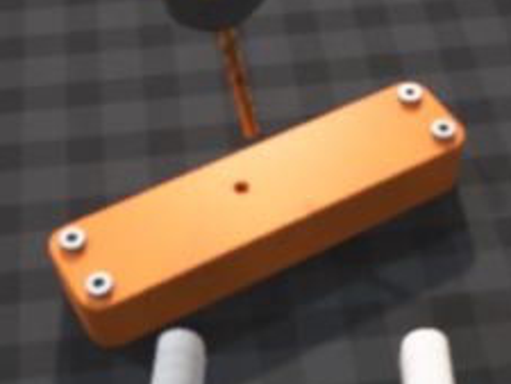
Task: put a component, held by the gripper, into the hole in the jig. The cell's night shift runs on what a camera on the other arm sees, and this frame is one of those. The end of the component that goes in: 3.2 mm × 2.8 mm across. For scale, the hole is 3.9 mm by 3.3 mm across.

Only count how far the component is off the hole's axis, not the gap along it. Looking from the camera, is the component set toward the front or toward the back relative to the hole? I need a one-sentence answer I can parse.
It is set toward the back.
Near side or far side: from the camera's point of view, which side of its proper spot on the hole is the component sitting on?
Far side
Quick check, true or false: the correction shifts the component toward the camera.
True
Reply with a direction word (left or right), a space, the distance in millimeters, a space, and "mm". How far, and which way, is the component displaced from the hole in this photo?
right 3.2 mm
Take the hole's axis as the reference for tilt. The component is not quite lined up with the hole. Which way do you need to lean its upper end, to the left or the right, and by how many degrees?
To the right, 8°
